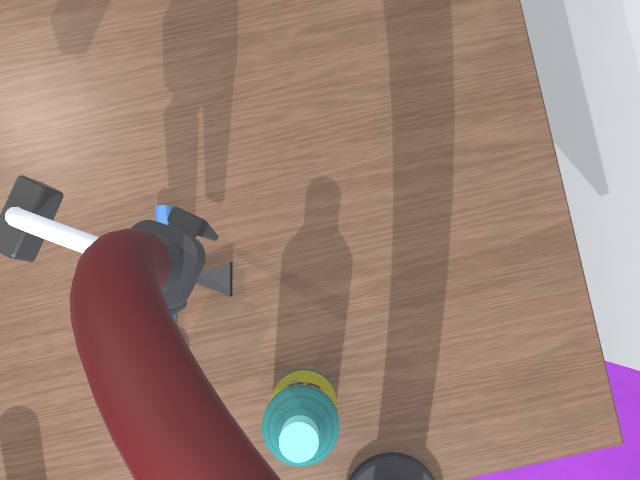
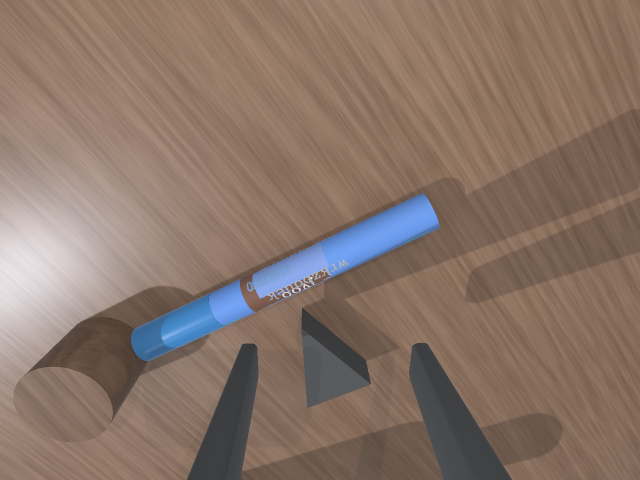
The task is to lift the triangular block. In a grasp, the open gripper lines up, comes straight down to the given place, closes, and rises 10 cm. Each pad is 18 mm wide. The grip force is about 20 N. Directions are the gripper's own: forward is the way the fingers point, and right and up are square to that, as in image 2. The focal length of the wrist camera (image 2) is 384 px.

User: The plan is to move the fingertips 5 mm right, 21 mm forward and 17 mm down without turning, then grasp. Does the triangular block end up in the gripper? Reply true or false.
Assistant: true

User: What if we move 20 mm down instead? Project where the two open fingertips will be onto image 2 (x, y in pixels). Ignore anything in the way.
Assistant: (259, 400) and (405, 399)

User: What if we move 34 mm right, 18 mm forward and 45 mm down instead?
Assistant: (338, 413) and (462, 412)

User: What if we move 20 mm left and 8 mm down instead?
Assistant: (209, 377) and (359, 376)

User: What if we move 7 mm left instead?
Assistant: (240, 360) and (393, 359)

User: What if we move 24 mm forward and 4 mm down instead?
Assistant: (265, 334) and (396, 333)

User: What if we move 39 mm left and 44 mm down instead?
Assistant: (170, 446) and (311, 444)

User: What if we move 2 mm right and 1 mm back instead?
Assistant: (262, 361) and (415, 360)
